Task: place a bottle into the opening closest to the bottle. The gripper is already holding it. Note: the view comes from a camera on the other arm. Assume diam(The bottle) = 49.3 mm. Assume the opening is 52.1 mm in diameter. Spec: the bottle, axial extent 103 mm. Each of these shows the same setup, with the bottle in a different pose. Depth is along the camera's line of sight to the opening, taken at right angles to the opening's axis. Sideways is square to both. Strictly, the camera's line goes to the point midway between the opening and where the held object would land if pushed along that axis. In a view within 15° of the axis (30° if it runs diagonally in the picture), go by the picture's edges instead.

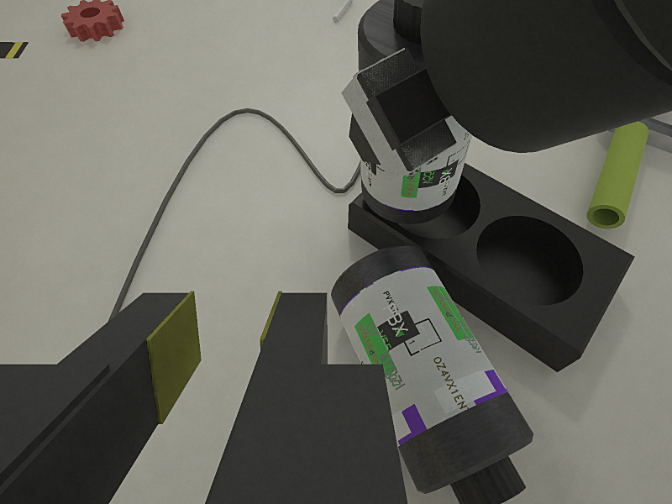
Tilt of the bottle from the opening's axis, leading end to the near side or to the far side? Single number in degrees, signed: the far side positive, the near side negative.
3
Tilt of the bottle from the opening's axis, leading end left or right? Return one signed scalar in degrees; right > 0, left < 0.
3
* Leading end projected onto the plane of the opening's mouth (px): [405, 196]

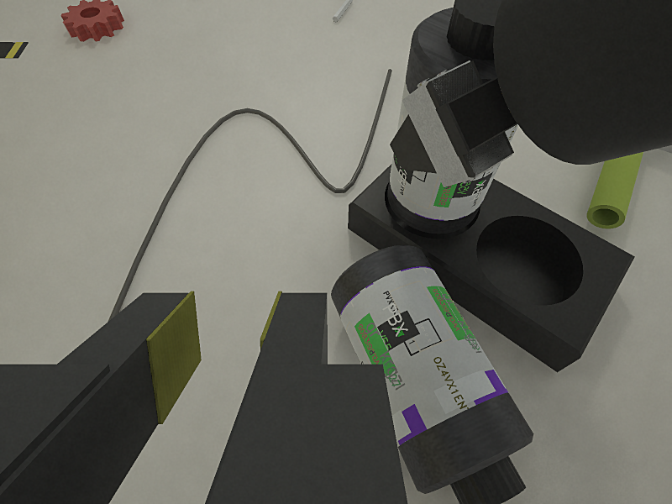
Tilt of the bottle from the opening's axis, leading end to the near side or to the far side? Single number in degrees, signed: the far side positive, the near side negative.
0
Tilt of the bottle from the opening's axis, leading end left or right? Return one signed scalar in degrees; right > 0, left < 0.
0
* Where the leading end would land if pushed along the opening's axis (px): [432, 199]

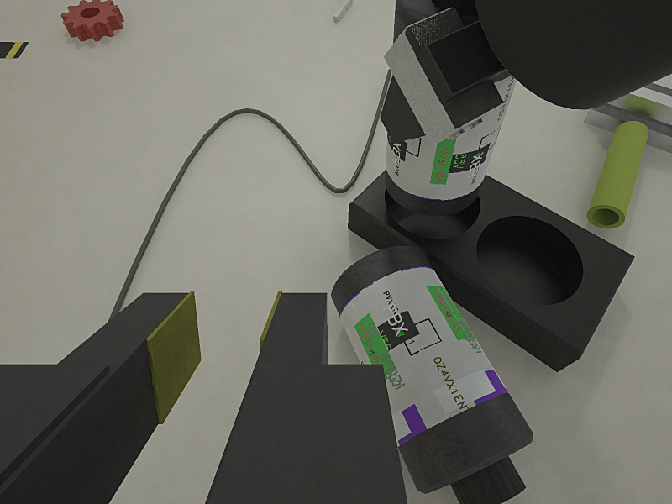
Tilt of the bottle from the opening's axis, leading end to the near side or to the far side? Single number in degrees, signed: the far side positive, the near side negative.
-2
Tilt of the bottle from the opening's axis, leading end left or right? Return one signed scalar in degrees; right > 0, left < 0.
4
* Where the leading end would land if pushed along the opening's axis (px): [427, 196]

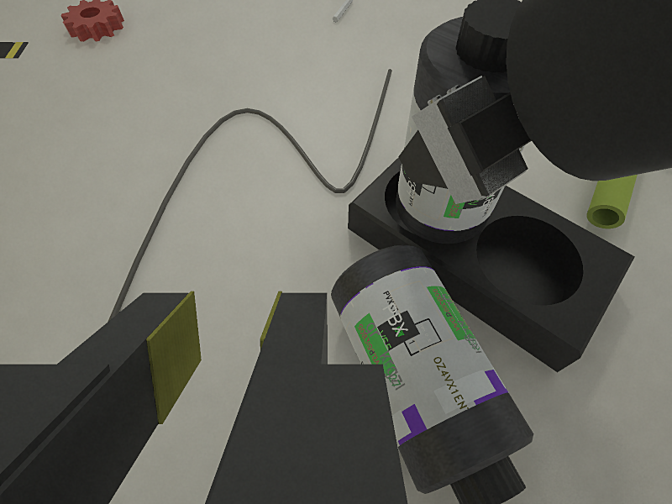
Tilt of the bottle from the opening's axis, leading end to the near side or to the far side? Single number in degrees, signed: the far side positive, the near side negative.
1
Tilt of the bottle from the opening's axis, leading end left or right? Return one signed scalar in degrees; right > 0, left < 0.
1
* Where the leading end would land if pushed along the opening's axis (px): [441, 207]

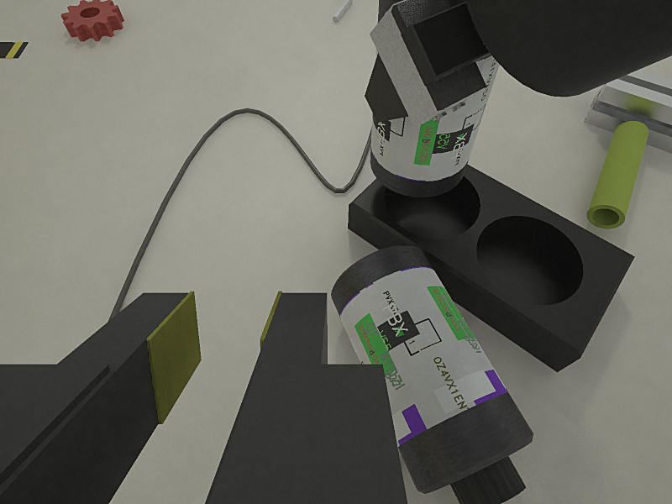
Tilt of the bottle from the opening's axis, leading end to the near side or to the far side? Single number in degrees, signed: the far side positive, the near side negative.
-1
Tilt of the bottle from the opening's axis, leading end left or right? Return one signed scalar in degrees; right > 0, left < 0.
2
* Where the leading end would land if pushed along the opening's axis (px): [412, 184]

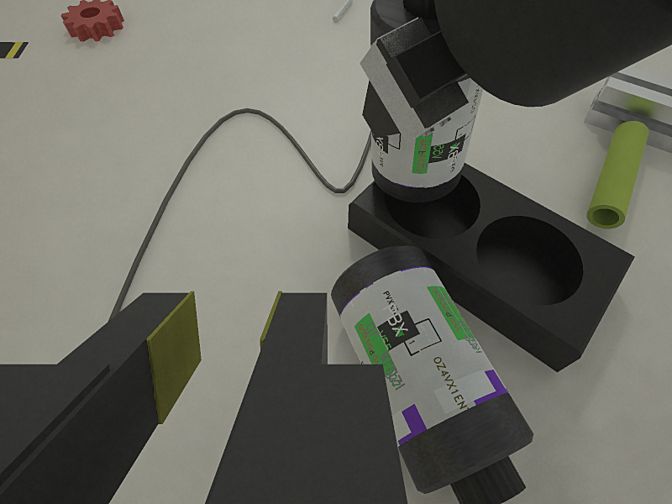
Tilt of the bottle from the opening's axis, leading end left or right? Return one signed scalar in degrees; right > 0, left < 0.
4
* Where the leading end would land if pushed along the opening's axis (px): [414, 175]

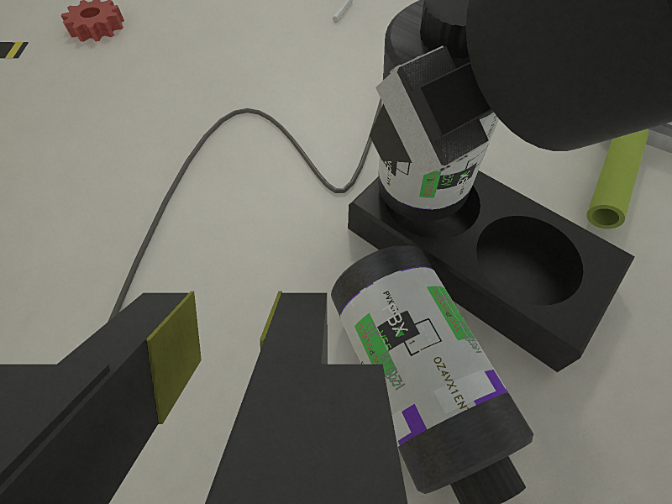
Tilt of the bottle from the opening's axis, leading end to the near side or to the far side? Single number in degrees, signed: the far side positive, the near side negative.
7
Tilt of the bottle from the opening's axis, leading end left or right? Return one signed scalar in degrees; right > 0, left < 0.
1
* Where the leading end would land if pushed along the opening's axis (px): [421, 189]

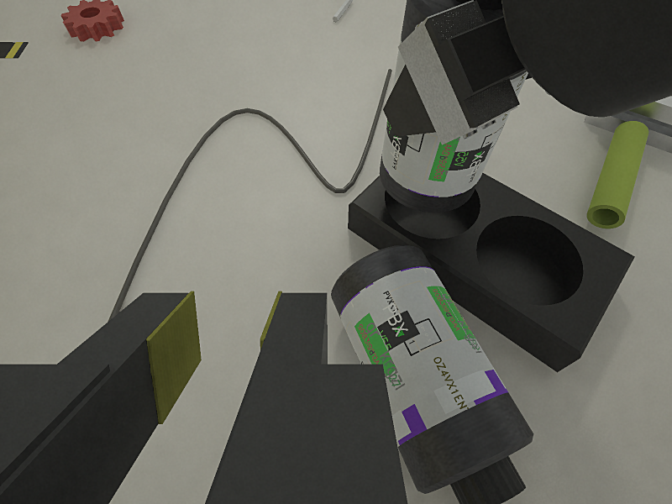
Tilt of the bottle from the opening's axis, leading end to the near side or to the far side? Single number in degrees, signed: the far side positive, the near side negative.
-2
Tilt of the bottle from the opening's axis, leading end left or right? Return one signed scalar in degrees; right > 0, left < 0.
-1
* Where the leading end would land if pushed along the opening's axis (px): [421, 196]
